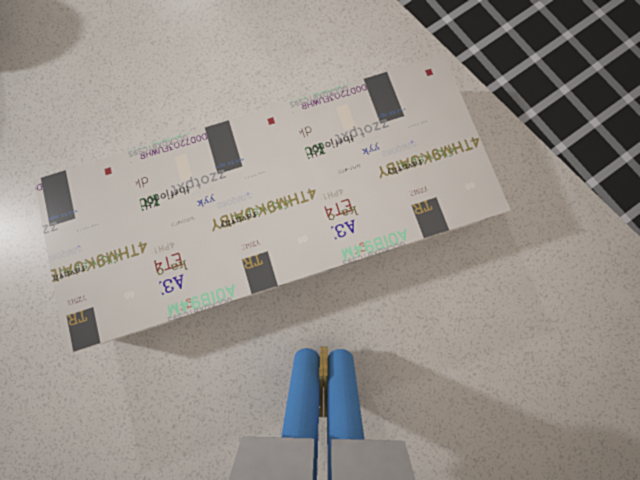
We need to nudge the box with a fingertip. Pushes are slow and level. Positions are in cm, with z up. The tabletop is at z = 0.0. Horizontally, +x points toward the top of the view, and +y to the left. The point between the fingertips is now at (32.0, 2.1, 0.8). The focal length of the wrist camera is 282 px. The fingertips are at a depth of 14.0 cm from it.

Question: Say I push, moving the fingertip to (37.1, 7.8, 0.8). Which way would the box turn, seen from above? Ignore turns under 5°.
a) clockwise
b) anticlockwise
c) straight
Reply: a
